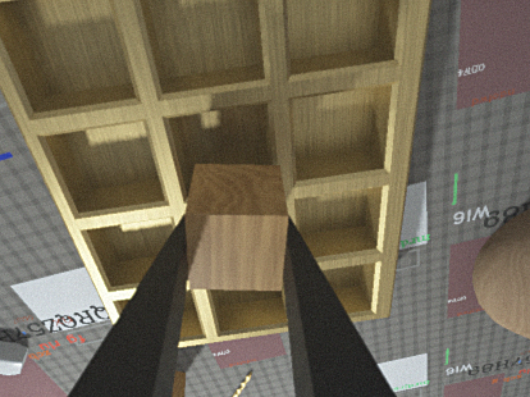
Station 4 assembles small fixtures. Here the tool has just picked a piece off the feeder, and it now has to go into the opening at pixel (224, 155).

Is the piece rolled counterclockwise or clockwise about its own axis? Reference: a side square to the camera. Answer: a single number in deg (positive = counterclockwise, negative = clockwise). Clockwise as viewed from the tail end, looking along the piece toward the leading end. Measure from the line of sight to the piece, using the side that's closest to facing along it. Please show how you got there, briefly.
Across its leading end, its midline runs from (196, 199) to (277, 200)
Square to the camera, that would run from (196, 198) to (277, 200)
So it's rolled about 0°
Answer: 0
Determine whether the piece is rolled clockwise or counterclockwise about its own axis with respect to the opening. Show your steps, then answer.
Across its leading end, its midline runs from (196, 199) to (277, 200)
Matched to the opening, that would run from (197, 203) to (277, 195)
So it's rolled about 8° clockwise
Answer: Clockwise
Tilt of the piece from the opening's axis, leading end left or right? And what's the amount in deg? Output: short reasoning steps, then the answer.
Leading end at (237, 199)
30 mm back along its center line: (236, 245)
If it were straight, that would be at (242, 248)
The difference has a component of 6.4 px left
At about 2.71 px/mm, that's 6.4 / 2.71 = 2.4 mm
Its tail end leans asin(2.4 / 30) = 5° that way, so its leading end points right
Answer: Right, 5°
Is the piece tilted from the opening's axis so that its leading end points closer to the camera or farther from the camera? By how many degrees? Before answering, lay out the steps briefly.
If it were straight, the piece would be seen about 37° from end-on
It's seen about 34° from end-on
Its tail end leans 37 - 34 = 3° closer to the camera, so its leading end points farther from the camera
Answer: Farther, 3°
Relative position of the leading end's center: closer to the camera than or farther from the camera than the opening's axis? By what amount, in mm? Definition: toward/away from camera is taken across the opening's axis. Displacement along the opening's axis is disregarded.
Farther, 21.2 mm
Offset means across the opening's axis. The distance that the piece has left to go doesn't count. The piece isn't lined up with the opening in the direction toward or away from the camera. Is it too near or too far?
Too far
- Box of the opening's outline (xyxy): [167, 105, 275, 199]
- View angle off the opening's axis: 31°
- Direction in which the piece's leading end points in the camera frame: [0.01, -0.49, 0.87]
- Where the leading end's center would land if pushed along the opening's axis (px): (236, 196)
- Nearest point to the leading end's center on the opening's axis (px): (225, 158)
